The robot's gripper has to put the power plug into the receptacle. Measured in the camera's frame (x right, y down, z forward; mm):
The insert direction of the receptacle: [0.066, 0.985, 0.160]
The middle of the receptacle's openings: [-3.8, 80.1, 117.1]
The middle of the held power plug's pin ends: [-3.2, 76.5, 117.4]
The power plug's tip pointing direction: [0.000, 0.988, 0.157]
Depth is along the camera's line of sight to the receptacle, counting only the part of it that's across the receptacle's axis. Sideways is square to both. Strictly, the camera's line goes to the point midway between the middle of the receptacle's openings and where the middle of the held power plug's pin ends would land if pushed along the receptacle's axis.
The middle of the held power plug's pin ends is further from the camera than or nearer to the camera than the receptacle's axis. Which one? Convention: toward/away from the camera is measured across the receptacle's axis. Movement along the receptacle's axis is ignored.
further
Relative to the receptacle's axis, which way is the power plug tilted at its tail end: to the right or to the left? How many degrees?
right, 3.8 degrees
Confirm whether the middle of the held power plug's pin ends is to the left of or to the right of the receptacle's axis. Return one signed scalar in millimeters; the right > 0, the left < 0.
0.9
